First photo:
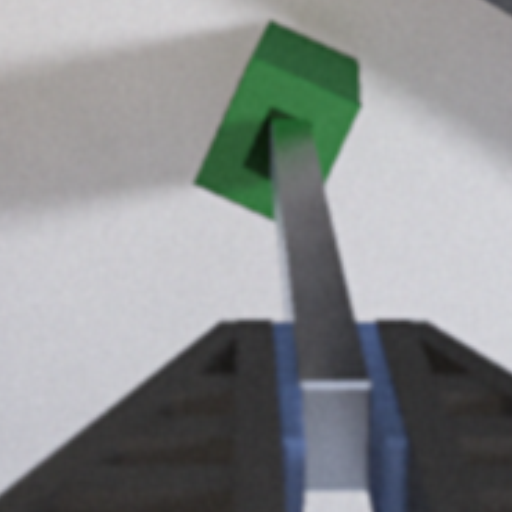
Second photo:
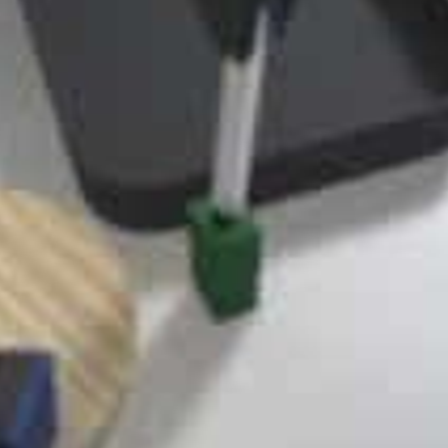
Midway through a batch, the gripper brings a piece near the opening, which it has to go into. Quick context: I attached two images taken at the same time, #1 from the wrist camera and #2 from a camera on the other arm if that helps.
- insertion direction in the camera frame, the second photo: [0.02, 0.68, 0.73]

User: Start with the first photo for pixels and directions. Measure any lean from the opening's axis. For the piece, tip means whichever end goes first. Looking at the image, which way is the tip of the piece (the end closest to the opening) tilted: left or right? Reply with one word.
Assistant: left

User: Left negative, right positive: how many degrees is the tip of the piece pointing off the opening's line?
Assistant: -5°
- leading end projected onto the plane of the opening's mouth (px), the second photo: [227, 213]

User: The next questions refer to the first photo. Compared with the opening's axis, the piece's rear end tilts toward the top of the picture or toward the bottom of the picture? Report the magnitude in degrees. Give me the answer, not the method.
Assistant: 2° down

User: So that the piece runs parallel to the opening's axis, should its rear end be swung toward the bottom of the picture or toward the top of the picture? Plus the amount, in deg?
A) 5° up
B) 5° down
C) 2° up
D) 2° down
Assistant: C
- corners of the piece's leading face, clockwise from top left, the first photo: [271, 118], [308, 118], [308, 177], [271, 177]

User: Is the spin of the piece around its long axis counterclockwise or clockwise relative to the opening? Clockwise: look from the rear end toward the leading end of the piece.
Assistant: counterclockwise
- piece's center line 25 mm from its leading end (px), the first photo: [298, 201]
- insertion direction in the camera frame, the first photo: [0.08, -0.10, 0.99]
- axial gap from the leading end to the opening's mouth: 0.0020 m
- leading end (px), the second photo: [227, 209]
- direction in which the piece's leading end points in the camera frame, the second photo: [-0.07, 0.70, 0.71]
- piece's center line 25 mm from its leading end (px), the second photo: [233, 156]
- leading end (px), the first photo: [289, 148]
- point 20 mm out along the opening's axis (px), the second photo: [223, 178]
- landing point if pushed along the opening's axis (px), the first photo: [290, 145]
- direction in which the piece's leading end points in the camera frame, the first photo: [0.00, -0.14, 0.99]
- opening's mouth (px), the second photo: [223, 217]
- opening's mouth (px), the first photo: [276, 146]
